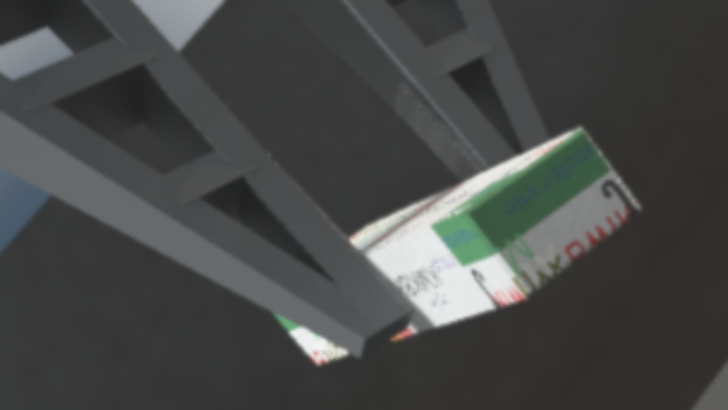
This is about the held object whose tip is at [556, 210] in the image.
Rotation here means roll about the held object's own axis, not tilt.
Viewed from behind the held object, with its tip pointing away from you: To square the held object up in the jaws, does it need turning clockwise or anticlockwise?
Anticlockwise

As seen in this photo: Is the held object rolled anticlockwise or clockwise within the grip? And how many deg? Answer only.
5° anticlockwise

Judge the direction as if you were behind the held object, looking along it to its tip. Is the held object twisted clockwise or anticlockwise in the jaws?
Clockwise

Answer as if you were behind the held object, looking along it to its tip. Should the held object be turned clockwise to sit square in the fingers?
No
